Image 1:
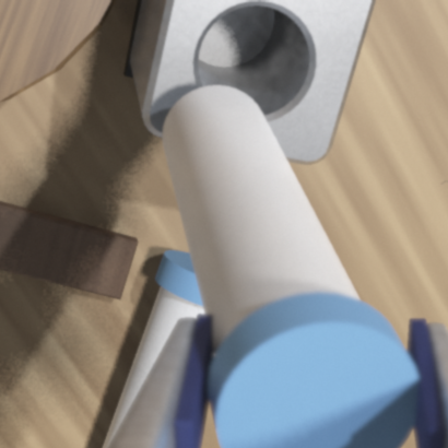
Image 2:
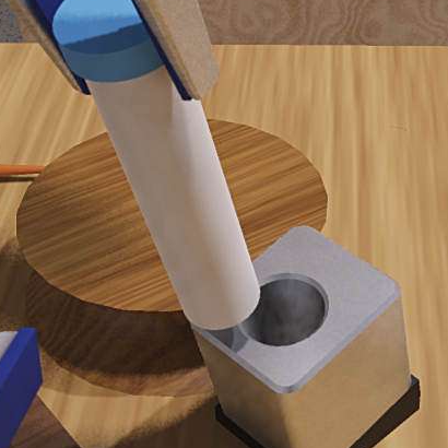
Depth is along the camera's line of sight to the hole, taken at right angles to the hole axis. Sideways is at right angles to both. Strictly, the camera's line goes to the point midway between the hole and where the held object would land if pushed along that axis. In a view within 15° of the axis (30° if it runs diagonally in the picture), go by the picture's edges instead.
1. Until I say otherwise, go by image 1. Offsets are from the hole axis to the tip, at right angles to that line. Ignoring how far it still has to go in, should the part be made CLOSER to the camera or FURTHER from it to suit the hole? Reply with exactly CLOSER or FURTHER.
CLOSER
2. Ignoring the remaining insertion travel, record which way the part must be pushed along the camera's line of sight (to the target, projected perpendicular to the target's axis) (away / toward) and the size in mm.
Toward, 4.8 mm
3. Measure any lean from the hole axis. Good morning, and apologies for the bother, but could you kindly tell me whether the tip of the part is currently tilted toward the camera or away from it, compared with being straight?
Toward
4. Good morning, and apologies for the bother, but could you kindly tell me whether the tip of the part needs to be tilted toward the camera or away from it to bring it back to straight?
Away
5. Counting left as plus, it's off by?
13.0 mm
